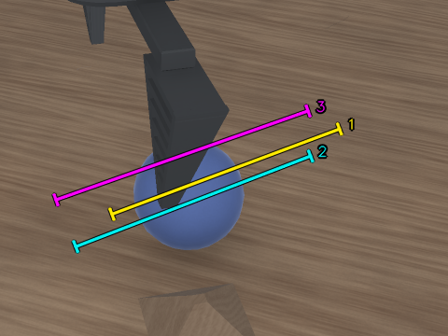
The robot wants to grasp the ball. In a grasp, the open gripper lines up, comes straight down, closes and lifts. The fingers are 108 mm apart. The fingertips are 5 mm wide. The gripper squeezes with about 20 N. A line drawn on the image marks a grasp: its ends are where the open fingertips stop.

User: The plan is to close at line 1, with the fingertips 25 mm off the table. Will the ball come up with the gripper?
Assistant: Yes
